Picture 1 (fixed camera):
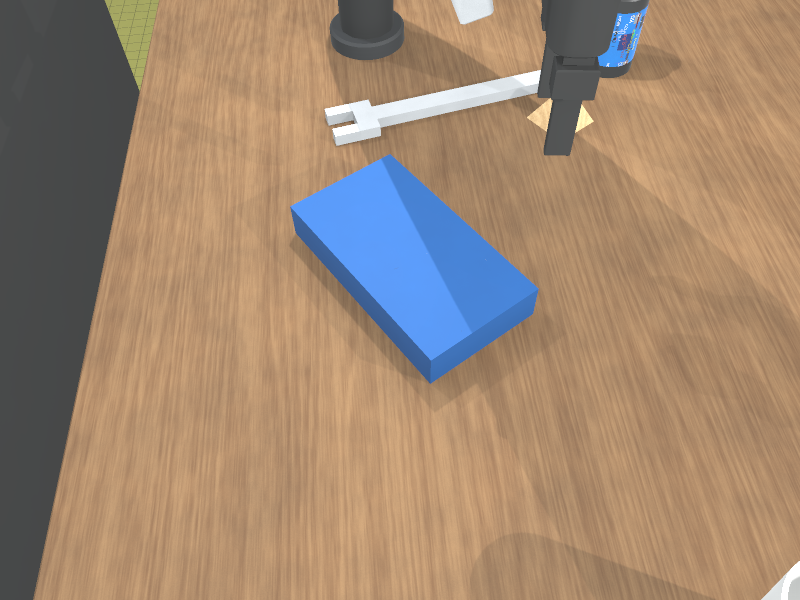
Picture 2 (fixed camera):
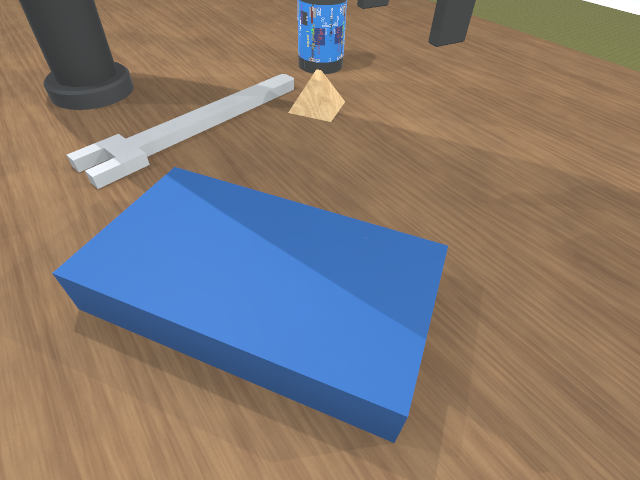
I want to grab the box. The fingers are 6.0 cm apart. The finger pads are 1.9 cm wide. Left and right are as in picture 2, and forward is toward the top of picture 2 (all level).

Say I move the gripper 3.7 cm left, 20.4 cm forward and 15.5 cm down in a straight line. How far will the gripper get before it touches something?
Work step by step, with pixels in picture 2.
Path of the gripper's tip: (406, 22) to (325, 106)
Height above the table: 14.4 cm to -1.1 cm
After 18.1 cm, a finger hits the pyramid at (320, 77).
Answer: About 18.1 cm
